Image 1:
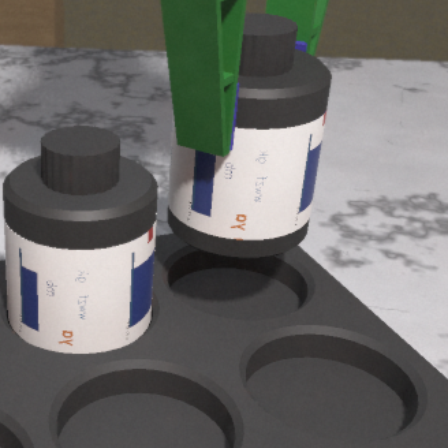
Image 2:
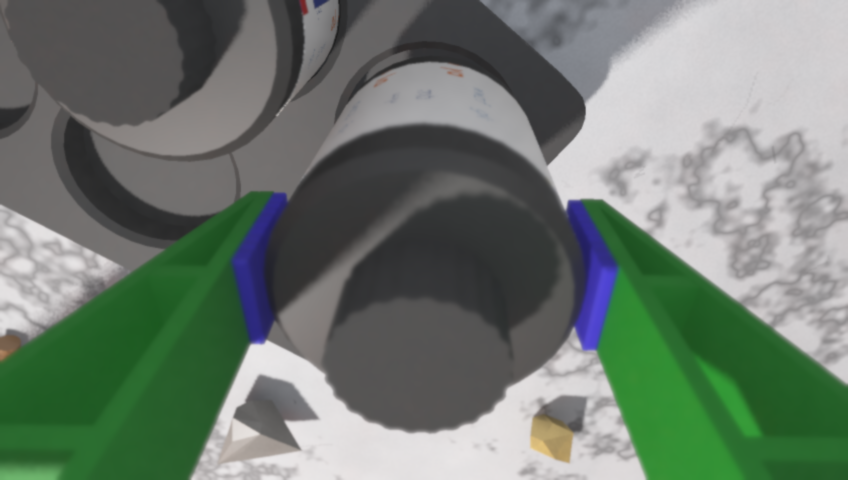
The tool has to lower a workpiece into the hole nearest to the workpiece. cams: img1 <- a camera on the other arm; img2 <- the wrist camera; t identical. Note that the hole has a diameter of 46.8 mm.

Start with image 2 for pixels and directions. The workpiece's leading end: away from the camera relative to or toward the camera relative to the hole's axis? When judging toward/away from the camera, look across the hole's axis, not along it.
toward
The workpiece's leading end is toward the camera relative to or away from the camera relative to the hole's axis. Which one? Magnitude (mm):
toward, 3.2 mm
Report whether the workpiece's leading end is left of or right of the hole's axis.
right
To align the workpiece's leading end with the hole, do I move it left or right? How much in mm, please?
left, 1.7 mm
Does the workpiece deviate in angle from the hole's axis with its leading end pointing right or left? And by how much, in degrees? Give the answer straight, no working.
right, 2°
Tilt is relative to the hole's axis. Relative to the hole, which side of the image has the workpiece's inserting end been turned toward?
Right
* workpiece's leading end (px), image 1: (236, 225)
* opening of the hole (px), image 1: (237, 276)
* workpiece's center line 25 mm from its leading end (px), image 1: (243, 156)
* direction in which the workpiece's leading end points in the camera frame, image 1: [0.01, 0.86, 0.51]
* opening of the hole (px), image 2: (427, 140)
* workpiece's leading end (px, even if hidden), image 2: (434, 154)
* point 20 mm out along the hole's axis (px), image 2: (427, 170)
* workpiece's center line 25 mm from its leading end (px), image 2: (430, 204)
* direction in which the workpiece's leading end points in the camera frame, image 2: [0.03, -0.52, 0.85]
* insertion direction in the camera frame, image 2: [0.00, -0.51, 0.86]
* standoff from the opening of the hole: 17.8 mm
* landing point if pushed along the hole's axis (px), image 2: (434, 129)
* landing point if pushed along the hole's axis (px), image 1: (231, 271)
